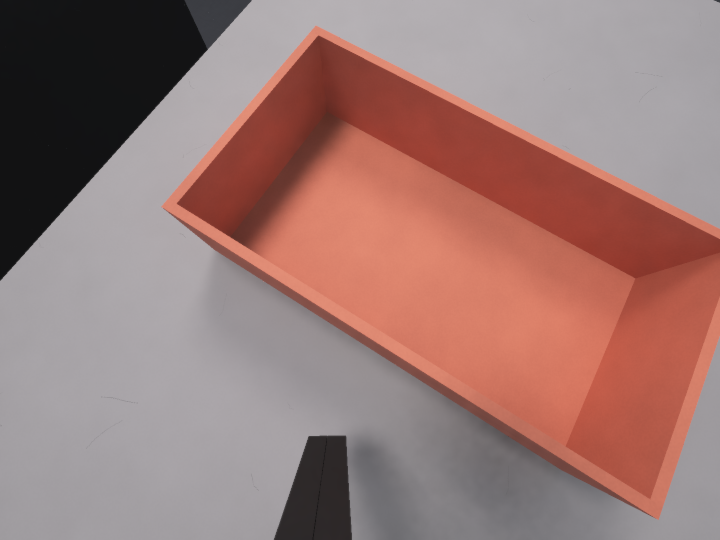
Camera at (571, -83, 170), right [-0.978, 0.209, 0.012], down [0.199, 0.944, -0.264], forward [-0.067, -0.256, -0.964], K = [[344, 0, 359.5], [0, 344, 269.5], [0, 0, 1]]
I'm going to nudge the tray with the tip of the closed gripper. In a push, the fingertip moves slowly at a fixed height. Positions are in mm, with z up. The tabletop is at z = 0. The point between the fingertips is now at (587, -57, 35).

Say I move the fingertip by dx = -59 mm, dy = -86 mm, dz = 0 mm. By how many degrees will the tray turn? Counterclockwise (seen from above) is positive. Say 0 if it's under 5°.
-18

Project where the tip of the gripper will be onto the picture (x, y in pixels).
(426, 200)

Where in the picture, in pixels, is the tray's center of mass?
(434, 252)
